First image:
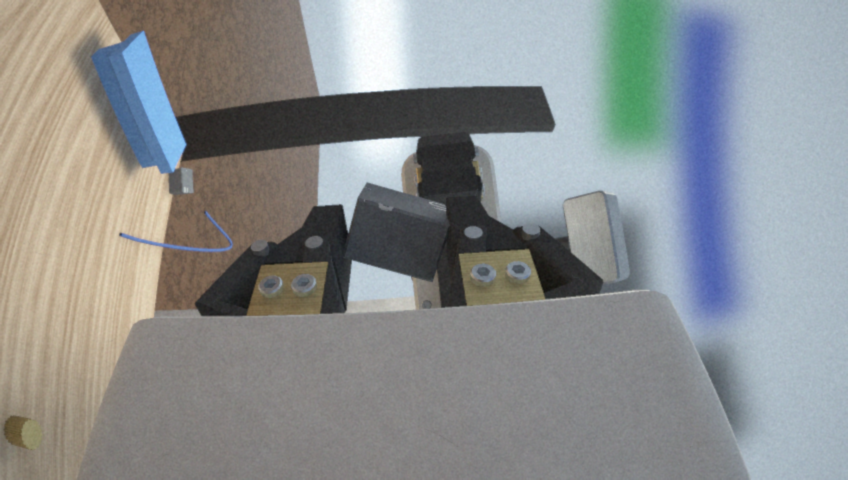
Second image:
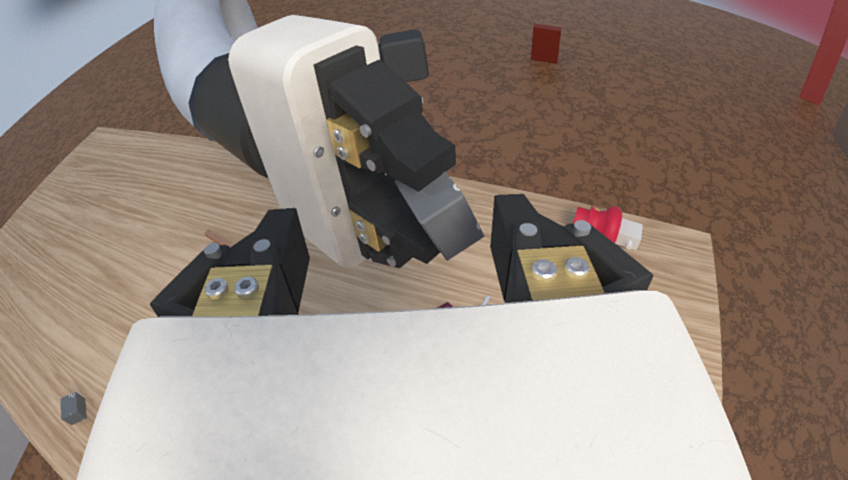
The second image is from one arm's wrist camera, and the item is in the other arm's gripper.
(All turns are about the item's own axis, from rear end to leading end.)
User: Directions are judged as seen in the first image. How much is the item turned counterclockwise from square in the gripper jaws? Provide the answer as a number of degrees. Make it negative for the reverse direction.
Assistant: -20
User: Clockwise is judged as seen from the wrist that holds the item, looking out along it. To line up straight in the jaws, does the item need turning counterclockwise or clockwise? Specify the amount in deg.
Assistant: counterclockwise, 20 degrees
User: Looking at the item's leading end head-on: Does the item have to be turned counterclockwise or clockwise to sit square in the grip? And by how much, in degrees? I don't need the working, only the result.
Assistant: clockwise, 20 degrees
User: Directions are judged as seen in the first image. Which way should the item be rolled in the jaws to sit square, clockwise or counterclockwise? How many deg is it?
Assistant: counterclockwise, 20 degrees
